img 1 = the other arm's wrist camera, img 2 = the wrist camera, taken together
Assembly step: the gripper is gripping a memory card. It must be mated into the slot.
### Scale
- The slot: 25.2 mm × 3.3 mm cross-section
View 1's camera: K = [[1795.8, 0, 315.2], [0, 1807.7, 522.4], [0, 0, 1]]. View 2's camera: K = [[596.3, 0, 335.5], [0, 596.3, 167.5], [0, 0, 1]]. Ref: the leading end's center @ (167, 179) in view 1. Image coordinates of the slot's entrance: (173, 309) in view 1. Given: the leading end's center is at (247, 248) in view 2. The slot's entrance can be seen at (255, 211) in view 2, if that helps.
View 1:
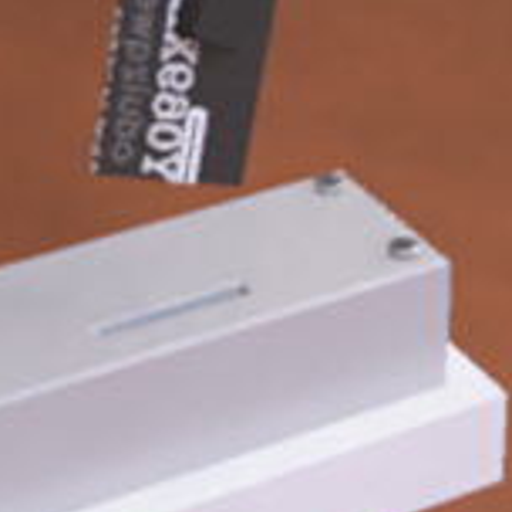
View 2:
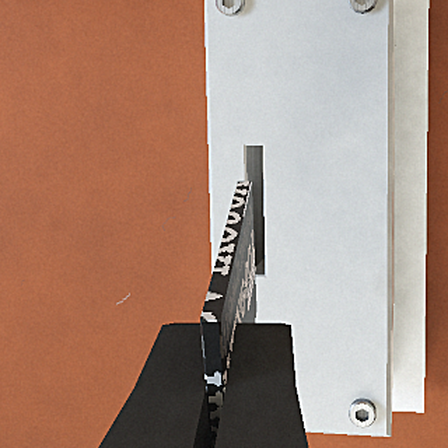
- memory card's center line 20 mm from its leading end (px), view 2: (231, 333)
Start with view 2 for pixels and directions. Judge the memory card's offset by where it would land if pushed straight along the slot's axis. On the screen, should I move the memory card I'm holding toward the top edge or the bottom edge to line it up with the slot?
top
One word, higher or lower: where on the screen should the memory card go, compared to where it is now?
higher
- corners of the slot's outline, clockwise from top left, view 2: (245, 145), (262, 145), (264, 275), (248, 275)
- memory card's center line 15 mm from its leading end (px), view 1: (184, 79)
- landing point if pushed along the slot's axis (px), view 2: (274, 223)
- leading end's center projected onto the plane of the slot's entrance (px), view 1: (176, 293)
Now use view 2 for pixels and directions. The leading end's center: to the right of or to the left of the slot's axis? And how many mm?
4 mm right
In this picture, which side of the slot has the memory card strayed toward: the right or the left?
It has strayed toward the right.
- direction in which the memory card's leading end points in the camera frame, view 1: [-0.20, 0.90, 0.38]
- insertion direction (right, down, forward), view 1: [0.02, 0.78, 0.63]
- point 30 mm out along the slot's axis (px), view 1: (158, 130)
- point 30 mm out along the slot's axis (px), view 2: (203, 249)
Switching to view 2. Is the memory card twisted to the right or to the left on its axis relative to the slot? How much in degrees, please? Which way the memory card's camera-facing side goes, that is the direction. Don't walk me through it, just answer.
2° right
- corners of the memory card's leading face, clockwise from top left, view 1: (90, 171), (235, 183), (241, 187), (95, 175)
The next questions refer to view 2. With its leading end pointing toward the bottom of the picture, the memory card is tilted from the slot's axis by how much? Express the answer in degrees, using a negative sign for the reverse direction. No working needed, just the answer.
-19
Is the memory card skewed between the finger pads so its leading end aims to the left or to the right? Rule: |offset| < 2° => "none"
none
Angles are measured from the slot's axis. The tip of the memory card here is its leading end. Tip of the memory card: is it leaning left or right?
Left.
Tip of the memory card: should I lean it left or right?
Right.
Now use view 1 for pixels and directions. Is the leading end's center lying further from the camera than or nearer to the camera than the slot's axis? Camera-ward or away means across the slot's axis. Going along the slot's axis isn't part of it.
further
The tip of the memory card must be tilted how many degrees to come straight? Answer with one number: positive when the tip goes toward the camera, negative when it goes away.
-15°
